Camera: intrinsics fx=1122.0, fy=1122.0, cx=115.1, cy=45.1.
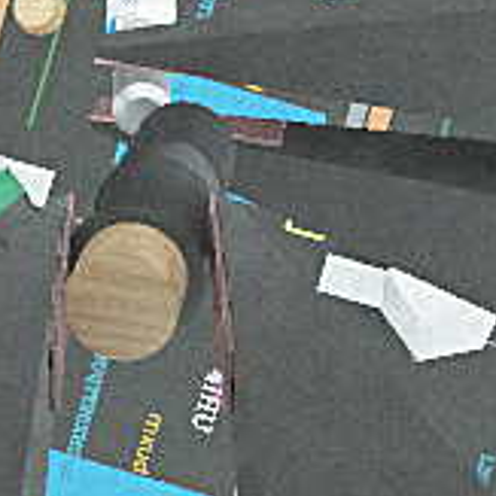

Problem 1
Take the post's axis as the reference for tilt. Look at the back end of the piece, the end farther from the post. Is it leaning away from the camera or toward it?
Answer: Toward it
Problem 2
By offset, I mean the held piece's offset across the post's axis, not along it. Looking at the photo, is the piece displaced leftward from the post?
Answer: No
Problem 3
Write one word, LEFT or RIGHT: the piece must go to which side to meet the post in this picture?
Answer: LEFT
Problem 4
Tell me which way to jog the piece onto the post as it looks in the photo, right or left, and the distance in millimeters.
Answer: Left, 8 millimeters
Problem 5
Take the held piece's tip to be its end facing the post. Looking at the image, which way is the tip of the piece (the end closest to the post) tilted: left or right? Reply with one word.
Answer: right
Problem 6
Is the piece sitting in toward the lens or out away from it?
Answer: out
